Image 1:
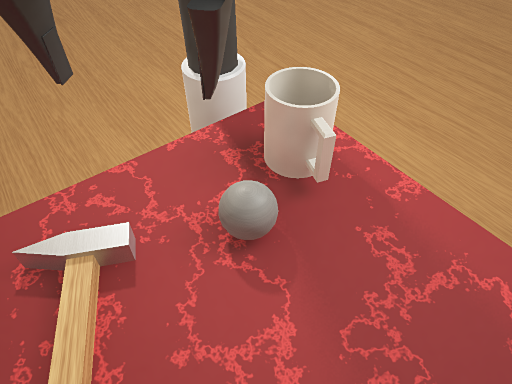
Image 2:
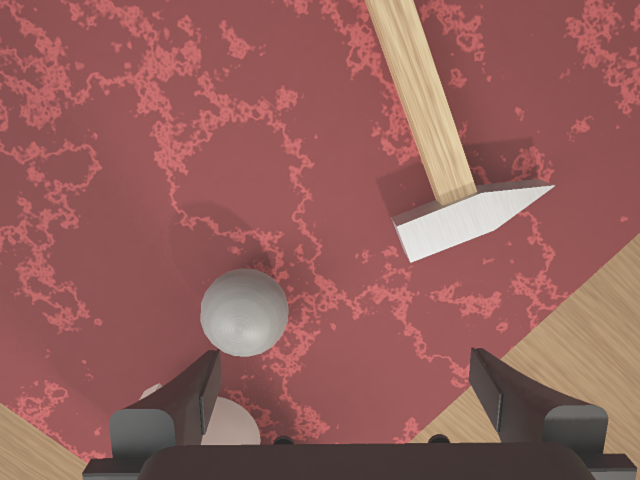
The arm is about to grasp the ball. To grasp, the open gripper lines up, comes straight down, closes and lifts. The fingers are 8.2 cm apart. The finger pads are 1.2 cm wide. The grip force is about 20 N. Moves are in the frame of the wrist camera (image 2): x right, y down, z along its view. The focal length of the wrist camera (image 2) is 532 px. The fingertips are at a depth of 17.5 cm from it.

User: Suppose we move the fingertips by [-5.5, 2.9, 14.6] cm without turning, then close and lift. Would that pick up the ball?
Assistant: No.

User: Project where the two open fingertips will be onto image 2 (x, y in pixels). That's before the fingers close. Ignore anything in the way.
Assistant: [174, 357] and [310, 355]

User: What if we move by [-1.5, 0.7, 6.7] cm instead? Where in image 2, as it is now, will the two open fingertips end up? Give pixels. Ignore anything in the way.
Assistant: [216, 347] and [396, 345]

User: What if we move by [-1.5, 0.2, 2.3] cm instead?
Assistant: [191, 356] and [411, 354]

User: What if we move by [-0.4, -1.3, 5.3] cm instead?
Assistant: [235, 306] and [425, 305]
